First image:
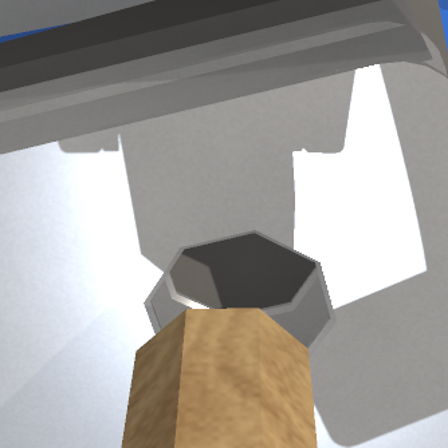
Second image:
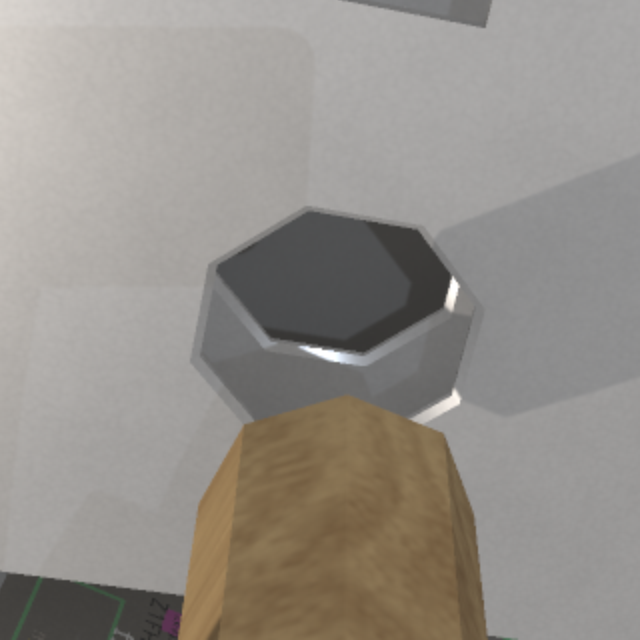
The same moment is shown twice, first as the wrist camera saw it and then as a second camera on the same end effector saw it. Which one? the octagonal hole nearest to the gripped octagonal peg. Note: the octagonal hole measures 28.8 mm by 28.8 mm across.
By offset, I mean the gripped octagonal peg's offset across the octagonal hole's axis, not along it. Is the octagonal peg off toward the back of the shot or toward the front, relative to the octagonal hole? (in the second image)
Toward the back
